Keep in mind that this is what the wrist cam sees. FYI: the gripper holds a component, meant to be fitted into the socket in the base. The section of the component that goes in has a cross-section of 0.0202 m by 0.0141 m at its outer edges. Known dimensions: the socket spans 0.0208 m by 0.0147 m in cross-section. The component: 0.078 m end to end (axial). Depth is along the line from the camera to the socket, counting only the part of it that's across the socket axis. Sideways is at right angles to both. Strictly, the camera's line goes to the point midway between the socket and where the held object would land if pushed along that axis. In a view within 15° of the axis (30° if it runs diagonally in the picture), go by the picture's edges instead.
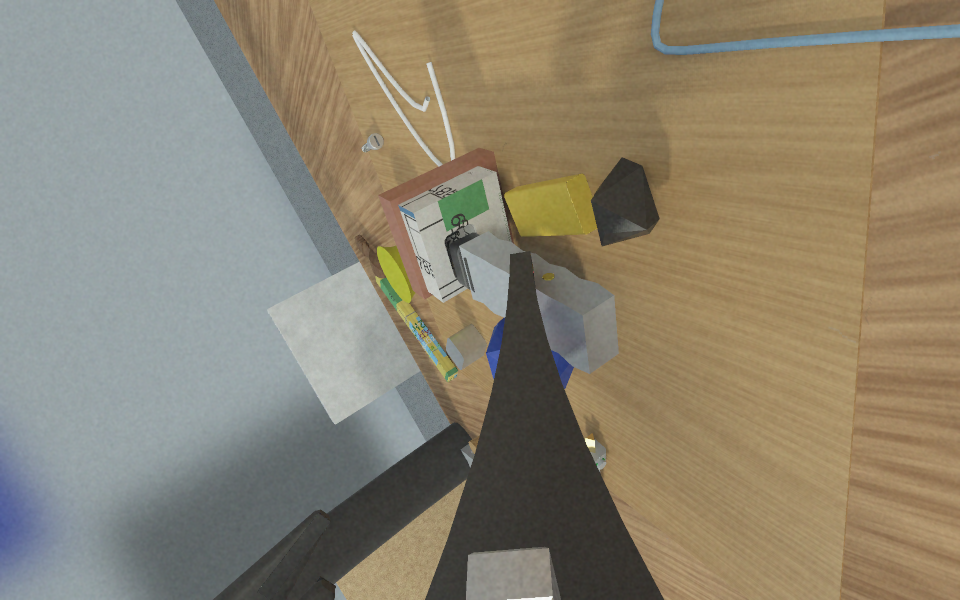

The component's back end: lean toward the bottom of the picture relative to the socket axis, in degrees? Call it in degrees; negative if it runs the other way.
0
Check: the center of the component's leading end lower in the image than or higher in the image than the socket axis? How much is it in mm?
1.8 mm lower
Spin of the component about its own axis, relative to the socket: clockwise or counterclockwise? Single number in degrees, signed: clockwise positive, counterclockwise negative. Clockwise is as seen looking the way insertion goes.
2
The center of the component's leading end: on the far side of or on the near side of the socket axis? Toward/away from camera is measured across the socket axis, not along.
far side
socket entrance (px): (464, 251)
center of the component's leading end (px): (466, 257)
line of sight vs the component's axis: 38°
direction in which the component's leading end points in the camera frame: [-0.56, -0.36, 0.75]
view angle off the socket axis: 38°
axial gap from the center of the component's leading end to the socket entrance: 0.1 mm
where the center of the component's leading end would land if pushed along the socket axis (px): (466, 257)
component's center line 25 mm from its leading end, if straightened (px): (501, 277)
